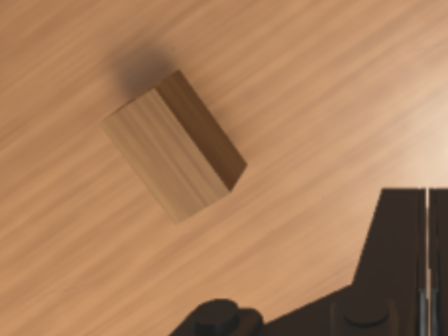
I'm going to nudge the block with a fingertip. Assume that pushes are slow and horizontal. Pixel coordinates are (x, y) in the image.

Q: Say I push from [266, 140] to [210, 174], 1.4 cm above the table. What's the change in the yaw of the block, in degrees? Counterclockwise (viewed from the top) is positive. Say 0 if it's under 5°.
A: -36
